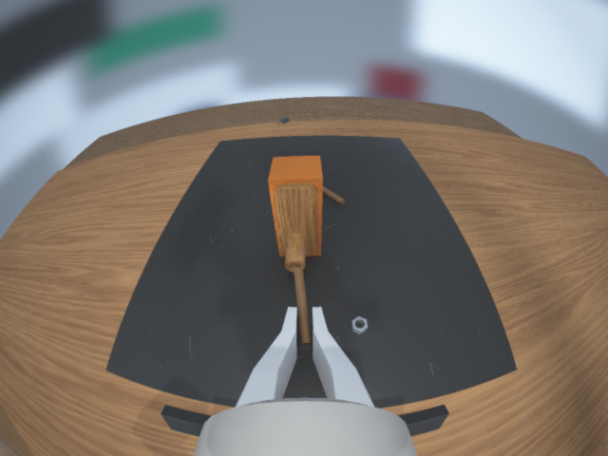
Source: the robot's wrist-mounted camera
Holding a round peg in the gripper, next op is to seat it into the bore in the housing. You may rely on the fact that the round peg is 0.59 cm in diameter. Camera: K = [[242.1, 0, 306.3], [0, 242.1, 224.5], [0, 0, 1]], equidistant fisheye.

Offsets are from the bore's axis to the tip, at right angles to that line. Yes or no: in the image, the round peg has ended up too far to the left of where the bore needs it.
No

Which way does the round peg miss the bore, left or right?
right

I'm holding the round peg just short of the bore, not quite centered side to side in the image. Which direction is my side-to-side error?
Rightward.

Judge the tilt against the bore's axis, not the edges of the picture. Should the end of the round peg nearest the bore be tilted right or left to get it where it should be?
right

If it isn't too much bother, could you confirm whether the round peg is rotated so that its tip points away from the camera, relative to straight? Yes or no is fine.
No

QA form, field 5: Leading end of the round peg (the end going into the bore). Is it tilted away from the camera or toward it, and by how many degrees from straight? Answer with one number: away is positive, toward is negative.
-24°
